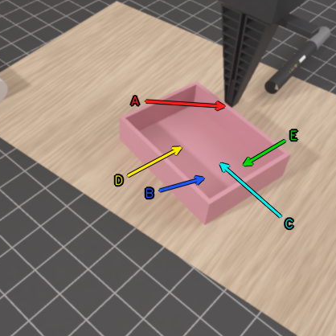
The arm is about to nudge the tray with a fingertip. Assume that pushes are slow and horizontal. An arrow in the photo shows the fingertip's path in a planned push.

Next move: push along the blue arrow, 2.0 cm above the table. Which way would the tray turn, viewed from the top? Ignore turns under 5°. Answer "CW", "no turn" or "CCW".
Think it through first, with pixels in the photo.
The push goes from (160, 190) to (202, 178).
In the photo, it goes mostly right.
The center of mass is at (199, 150). Projected to the push's height, it's at (200, 142).
The push's line passes below the center of mass.
Pushing right, below the center of mass, turns it counterclockwise.
Answer: CCW
